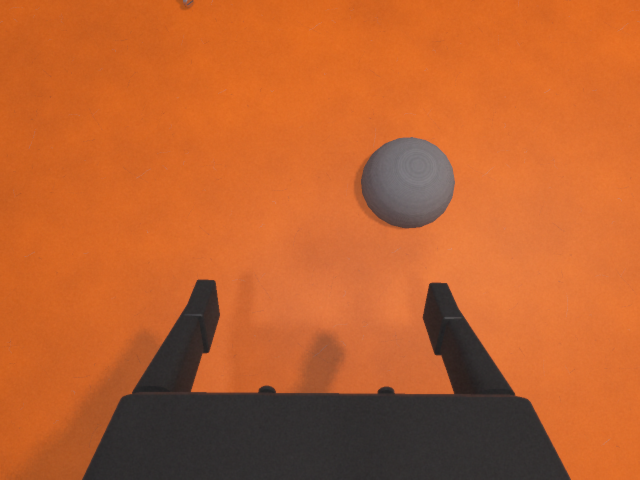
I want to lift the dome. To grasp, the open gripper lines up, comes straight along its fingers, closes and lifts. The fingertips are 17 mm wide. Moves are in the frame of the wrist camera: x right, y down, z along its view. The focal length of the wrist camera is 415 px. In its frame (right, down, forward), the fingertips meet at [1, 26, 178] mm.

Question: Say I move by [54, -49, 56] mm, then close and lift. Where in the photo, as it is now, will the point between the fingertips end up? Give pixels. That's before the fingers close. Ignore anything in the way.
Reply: [417, 199]

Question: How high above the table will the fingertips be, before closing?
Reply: 27 mm

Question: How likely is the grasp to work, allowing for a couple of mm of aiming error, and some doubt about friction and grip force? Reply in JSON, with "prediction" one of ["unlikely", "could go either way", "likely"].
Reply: {"prediction": "unlikely"}
